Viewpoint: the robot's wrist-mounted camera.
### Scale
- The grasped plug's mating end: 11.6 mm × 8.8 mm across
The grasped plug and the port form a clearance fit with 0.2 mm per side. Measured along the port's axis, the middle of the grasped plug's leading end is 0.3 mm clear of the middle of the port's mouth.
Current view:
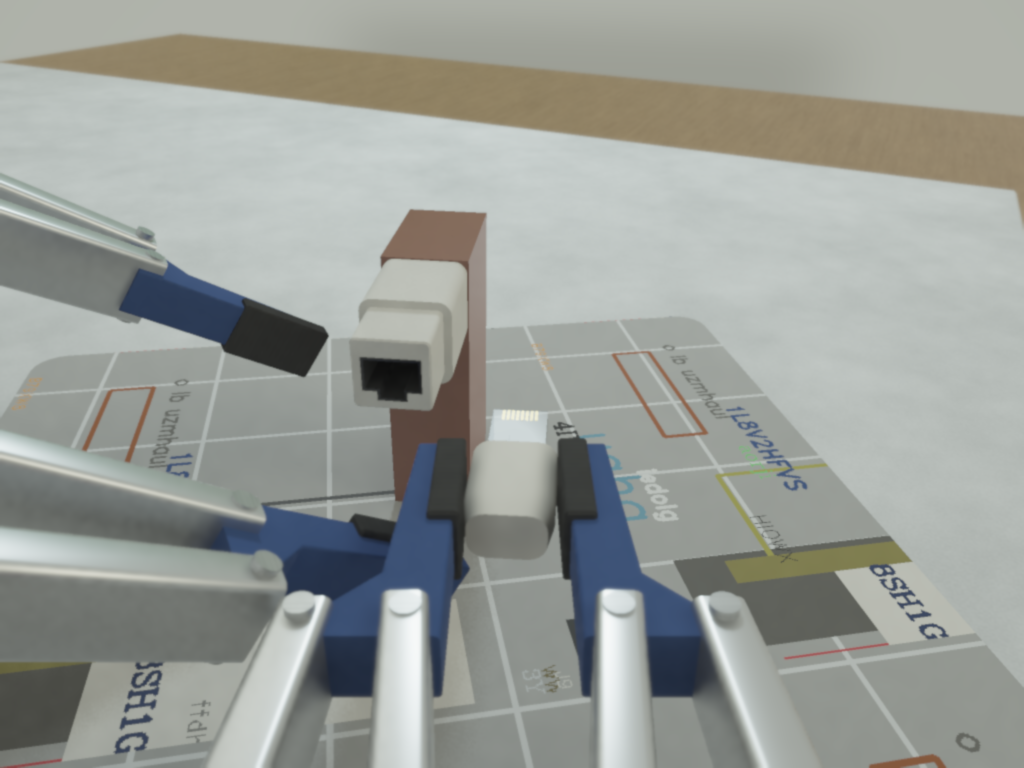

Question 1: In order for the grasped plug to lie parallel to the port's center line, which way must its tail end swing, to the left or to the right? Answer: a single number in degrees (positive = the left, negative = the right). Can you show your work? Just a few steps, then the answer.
Tip at (520, 422)
30 mm back along its center line: (509, 511)
If it were straight, that would be at (507, 508)
The difference has a component of 3.3 px to the right
At about 5.34 px/mm, that's 3.3 / 5.34 = 0.6 mm
Its tail end leans asin(0.6 / 30) = 1° that way, so its tip points to the left
So: 1

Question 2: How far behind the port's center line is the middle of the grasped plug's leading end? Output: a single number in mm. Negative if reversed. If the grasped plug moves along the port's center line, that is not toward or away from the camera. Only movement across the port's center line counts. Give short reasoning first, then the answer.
Tip at (520, 422), port at (391, 375)
Gap along the axis ≈ 0.3 mm
Pushed straight in, it lands at (520, 422)
Its miss has a component of 8.2 px away from the viewer
Scale that way ≈ 3.94 px/mm
Offset = 8.2 / 3.94 = 2.1 mm
So: 2.1

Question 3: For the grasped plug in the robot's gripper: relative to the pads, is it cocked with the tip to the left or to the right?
Right

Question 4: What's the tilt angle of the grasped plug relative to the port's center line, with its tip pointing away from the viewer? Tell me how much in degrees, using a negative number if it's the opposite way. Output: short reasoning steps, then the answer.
Tip at (520, 422)
30 mm back along its center line: (509, 511)
If it were straight, that would be at (507, 508)
The difference has a component of 2.3 px away from the viewer
At about 4.28 px/mm, that's 2.3 / 4.28 = 0.5 mm
Its tail end leans asin(0.5 / 30) = 1° that way, so its tip points toward the viewer
So: -1

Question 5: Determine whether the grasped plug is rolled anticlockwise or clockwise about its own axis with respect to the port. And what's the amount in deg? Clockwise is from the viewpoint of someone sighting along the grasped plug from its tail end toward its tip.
Anticlockwise, 1°
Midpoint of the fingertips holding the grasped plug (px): (511, 469)
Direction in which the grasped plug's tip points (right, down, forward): [0.08, -0.51, 0.86]
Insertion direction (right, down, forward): [0.09, -0.49, 0.87]
